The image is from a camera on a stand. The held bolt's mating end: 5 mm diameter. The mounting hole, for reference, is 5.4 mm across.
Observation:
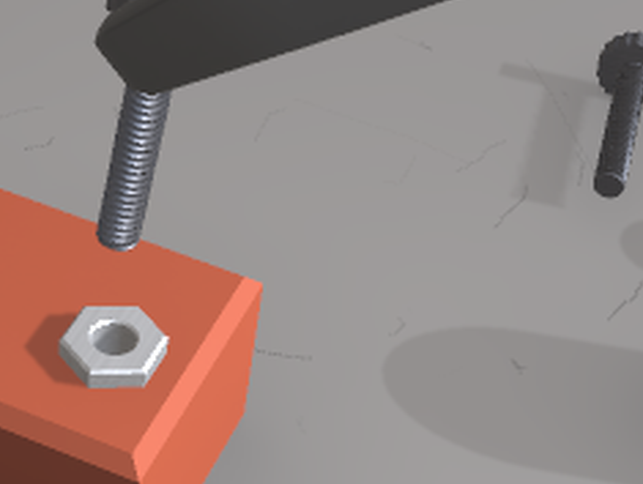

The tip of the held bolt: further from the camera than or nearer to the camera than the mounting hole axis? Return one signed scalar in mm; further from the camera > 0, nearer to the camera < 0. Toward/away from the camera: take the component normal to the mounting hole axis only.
-2.6
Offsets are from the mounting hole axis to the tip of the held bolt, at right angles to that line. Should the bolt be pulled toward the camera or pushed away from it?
pushed
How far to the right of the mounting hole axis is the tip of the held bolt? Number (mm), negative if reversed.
-0.4
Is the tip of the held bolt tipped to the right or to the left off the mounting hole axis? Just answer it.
left
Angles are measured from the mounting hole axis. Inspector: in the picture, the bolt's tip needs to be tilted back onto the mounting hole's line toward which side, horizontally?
Right
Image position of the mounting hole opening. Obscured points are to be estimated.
(113, 337)
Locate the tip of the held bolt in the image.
(117, 237)
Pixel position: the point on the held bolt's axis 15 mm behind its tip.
(139, 133)
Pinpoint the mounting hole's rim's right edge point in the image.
(136, 338)
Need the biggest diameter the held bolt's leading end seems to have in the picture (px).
43
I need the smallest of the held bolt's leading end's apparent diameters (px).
29
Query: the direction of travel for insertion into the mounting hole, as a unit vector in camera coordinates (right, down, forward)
[-0.06, 0.71, 0.70]
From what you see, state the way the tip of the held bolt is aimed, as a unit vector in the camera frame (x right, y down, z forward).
[-0.17, 0.70, 0.70]
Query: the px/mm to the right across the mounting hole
8.4
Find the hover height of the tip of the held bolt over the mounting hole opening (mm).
18.5
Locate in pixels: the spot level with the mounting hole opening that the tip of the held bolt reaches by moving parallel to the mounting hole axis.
(109, 352)
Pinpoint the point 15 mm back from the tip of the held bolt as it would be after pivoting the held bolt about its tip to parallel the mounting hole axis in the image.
(124, 132)
